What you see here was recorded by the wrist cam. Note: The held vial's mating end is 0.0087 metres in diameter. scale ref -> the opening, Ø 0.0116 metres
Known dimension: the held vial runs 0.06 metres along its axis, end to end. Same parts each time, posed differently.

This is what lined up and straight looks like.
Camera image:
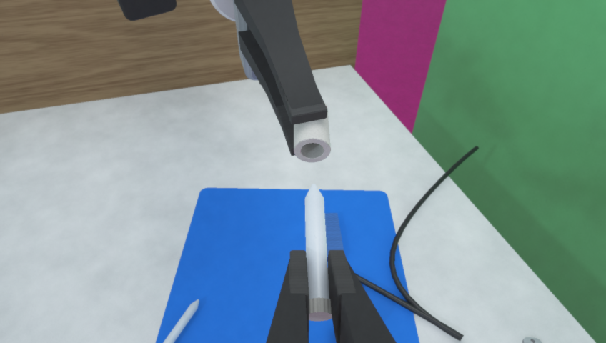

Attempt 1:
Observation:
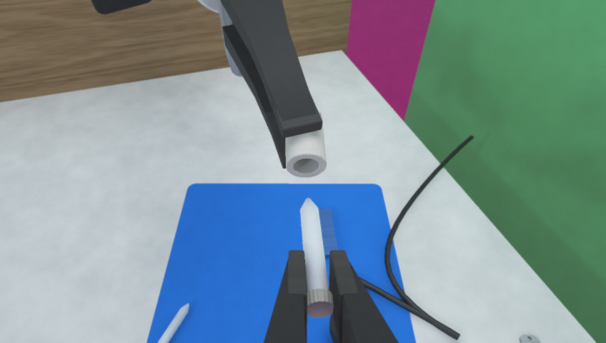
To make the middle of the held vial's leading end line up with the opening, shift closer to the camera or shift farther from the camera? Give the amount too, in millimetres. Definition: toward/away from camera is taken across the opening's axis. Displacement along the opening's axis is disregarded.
19.6 mm closer
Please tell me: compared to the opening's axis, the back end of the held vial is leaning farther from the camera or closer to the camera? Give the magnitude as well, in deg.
17° closer
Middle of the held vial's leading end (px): (308, 199)
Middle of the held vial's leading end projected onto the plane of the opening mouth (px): (307, 189)
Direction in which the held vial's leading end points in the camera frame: [-0.06, -0.61, 0.79]
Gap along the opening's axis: 5.8 mm

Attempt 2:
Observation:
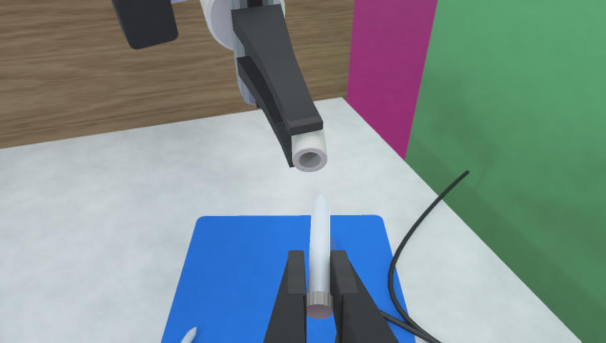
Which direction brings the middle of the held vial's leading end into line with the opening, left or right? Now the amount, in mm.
4.0 mm left
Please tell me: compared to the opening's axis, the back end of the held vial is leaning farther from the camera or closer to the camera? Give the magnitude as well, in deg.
6° closer
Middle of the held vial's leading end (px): (321, 195)
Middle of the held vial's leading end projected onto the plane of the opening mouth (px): (317, 160)
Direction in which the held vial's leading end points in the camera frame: [0.06, -0.66, 0.75]
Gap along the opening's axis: 24.4 mm

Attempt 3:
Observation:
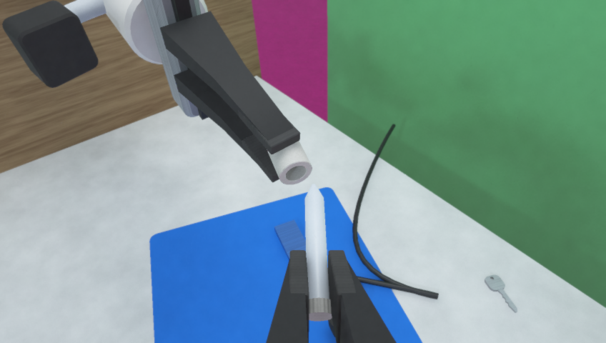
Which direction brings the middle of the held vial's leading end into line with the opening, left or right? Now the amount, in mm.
5.4 mm left
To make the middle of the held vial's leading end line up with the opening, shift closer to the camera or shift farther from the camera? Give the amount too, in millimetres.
14.2 mm farther
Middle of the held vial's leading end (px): (313, 185)
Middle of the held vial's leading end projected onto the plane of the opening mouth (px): (298, 154)
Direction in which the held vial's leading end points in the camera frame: [-0.01, -0.79, 0.61]
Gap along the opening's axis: 20.8 mm
